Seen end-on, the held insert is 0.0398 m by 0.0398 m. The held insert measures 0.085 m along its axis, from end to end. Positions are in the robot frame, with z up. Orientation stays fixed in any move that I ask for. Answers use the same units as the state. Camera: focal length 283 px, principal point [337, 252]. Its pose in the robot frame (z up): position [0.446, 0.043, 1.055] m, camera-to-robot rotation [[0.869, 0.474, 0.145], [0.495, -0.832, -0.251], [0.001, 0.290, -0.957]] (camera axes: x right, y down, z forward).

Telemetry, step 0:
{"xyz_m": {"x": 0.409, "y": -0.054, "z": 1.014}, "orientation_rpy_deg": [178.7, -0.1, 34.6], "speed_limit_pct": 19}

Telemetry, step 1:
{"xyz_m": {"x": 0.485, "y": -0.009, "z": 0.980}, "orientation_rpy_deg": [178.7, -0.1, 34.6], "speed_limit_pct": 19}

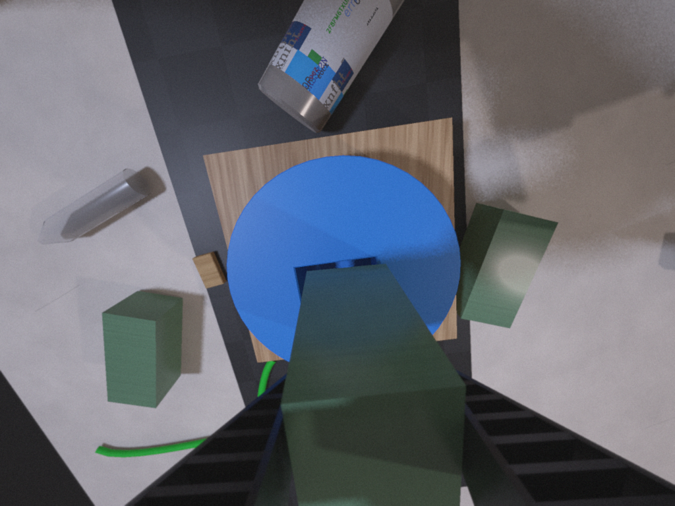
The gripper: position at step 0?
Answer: {"x": 0.409, "y": -0.054, "z": 1.014}

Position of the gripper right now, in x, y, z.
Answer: {"x": 0.485, "y": -0.009, "z": 0.980}

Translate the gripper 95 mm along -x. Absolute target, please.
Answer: {"x": 0.390, "y": -0.009, "z": 0.980}

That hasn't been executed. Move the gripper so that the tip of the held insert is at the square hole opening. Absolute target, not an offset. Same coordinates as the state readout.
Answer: {"x": 0.481, "y": -0.011, "z": 0.977}

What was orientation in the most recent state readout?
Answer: [178.7, -0.1, 34.6]
